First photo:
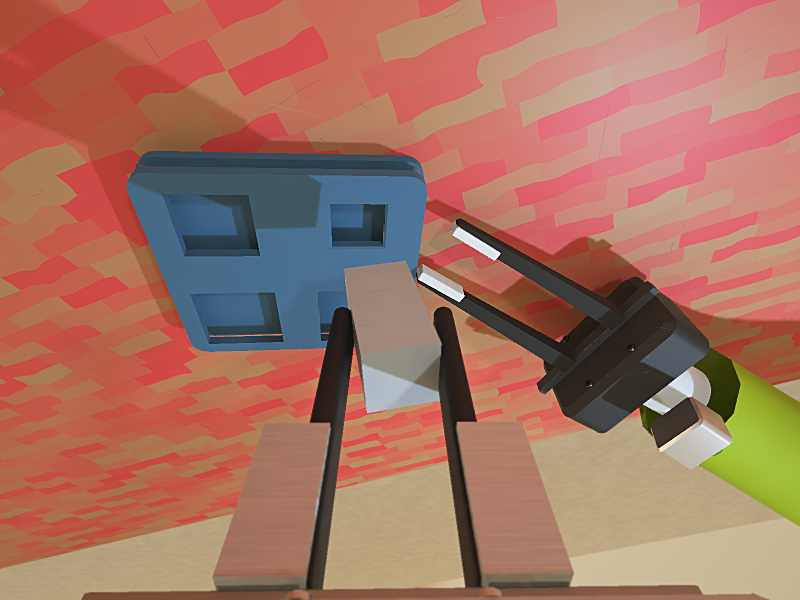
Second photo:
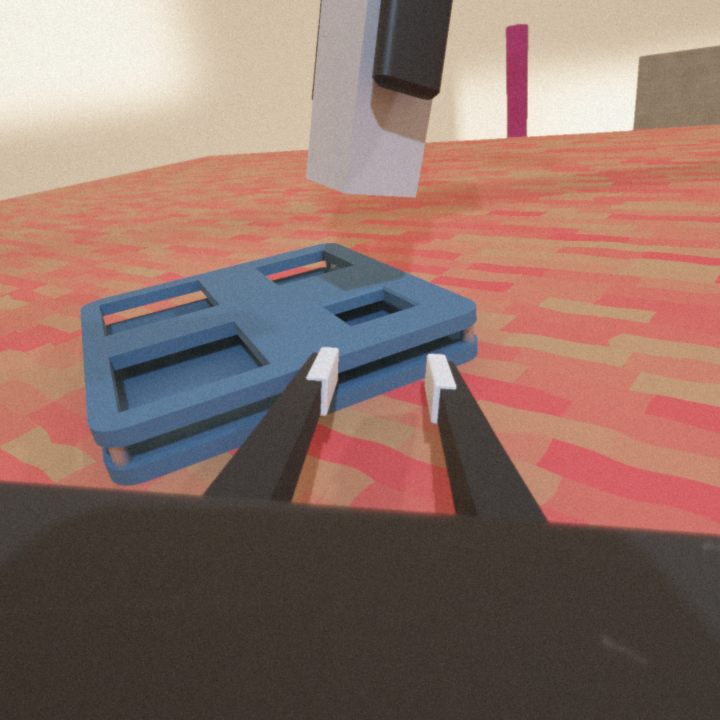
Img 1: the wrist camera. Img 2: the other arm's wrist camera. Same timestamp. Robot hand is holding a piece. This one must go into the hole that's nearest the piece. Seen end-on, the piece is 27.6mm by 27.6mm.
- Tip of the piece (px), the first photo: (376, 290)
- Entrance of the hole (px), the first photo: (358, 227)
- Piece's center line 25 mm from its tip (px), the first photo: (386, 322)
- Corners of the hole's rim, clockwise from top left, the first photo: (330, 205), (386, 205), (383, 247), (331, 247)
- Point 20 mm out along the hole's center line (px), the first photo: (359, 253)
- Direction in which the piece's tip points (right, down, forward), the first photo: [-0.19, -0.54, 0.82]
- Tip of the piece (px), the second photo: (359, 187)
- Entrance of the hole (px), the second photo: (368, 304)
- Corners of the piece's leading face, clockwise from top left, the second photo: (305, 178), (372, 183), (415, 197), (344, 193)
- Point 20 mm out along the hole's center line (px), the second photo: (361, 254)
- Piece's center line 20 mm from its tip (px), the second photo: (368, 124)
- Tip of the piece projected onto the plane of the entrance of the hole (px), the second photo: (375, 310)
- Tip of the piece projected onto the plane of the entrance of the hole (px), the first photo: (371, 228)
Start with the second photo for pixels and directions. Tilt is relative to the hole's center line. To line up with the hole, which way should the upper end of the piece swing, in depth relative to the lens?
Toward the lens
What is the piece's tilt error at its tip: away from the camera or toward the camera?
The tip is off by 2° toward the camera.
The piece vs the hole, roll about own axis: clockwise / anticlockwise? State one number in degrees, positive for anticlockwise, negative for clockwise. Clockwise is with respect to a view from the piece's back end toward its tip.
4
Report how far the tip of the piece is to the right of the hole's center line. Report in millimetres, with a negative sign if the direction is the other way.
2.3
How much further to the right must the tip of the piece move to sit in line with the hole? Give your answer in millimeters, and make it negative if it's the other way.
-2.3
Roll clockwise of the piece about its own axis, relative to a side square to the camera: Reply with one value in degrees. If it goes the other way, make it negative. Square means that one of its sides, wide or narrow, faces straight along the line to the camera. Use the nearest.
-32
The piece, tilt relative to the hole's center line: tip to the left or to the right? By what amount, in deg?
15° left
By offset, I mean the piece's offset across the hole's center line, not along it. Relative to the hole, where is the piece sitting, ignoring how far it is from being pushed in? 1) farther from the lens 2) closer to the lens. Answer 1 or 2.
2
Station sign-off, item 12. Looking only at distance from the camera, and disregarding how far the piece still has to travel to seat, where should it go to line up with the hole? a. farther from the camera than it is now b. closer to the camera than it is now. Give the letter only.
a
